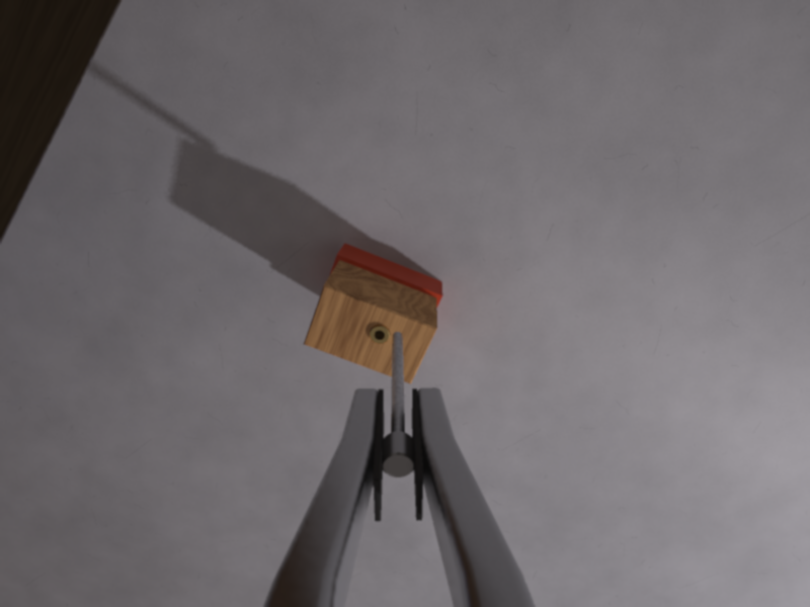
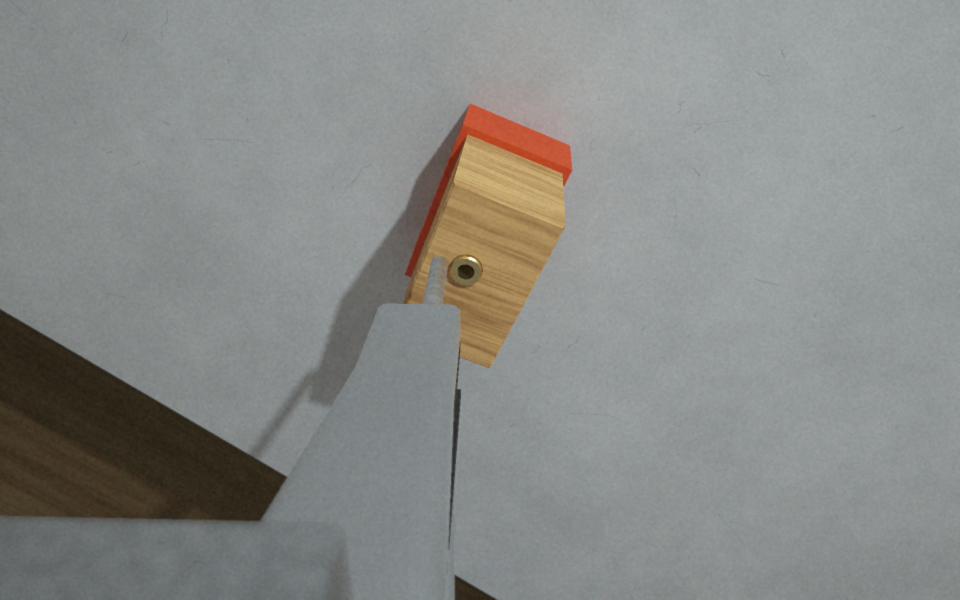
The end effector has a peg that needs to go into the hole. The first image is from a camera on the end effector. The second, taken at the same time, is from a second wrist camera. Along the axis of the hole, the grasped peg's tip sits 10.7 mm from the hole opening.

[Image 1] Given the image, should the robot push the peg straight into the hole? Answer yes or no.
No. Swing the peg's tail end 4.9° to the left and 2.6° nearer to the camera, pivoting on its tip. Move the peg 7.2 mm to the left and 6.6 mm further from the camera. Then slide it straight in.
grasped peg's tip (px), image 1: (397, 336)
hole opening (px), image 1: (379, 335)
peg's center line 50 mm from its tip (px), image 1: (397, 421)
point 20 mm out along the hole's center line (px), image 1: (373, 358)
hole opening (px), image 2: (465, 271)
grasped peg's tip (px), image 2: (439, 263)
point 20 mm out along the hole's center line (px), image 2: (457, 315)
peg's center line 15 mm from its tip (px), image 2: (434, 293)
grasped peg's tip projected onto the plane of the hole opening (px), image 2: (445, 242)
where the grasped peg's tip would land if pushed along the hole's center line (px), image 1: (399, 324)
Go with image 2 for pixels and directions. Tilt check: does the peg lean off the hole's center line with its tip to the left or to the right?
left
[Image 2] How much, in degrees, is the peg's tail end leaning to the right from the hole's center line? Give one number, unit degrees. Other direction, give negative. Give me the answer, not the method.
+2.5
